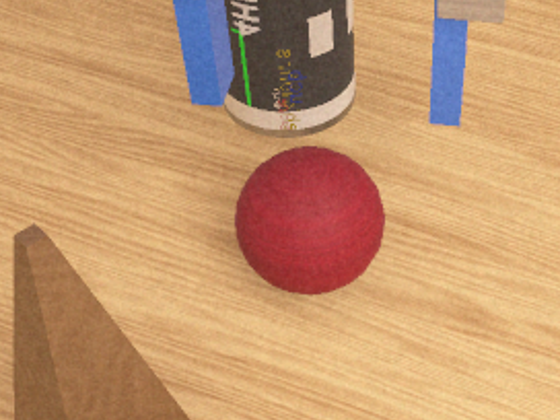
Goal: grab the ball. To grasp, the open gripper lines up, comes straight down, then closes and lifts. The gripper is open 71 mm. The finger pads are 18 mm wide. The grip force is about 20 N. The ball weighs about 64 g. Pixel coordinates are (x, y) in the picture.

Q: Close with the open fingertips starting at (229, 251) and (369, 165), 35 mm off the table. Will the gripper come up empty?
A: No
